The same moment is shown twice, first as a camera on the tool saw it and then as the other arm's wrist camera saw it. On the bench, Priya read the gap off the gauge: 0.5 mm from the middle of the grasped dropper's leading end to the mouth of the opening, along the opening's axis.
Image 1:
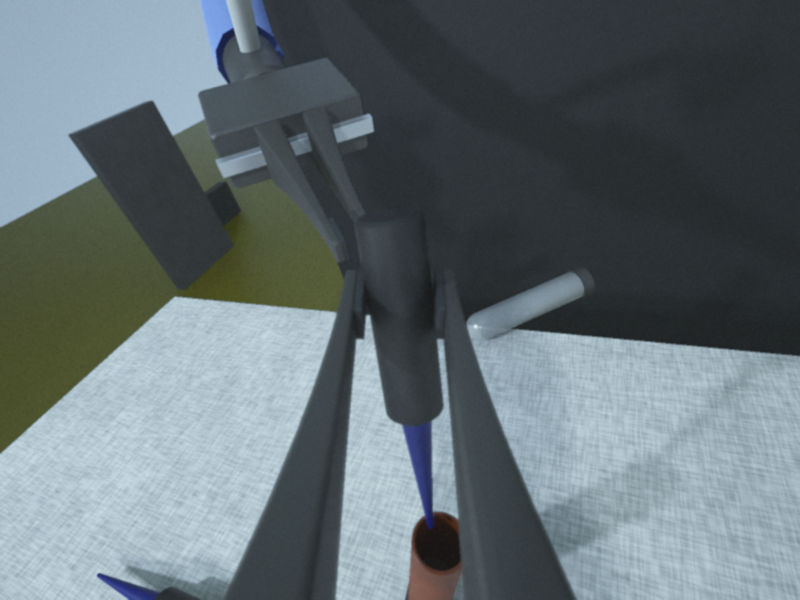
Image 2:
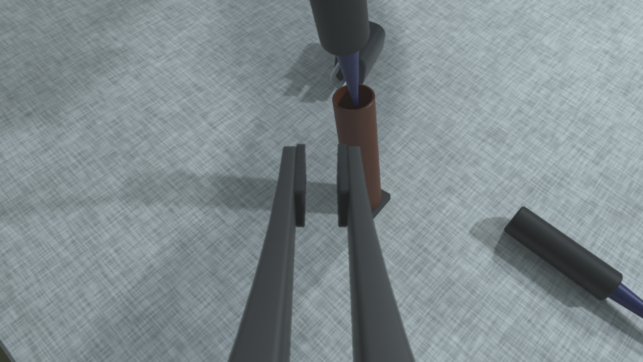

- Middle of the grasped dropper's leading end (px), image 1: (430, 526)
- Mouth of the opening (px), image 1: (440, 541)
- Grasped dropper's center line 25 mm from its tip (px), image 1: (423, 474)
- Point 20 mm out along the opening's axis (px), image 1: (444, 520)
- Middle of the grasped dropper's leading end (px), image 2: (356, 103)
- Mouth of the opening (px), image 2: (353, 96)
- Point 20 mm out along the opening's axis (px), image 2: (349, 62)
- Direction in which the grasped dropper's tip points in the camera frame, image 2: [0.15, 0.32, 0.94]
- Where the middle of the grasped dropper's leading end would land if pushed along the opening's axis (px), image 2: (356, 104)
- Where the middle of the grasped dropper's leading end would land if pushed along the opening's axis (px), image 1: (430, 526)

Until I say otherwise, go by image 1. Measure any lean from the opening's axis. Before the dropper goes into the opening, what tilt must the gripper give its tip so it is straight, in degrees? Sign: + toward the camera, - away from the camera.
-17.8°

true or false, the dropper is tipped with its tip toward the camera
true

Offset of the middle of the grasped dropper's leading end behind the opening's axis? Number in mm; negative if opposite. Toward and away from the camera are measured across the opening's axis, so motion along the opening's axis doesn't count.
4

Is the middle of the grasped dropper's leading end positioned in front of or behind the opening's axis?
Behind

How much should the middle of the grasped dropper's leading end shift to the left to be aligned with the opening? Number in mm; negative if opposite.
-4

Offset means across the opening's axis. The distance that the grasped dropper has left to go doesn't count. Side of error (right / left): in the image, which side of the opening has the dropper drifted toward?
Left
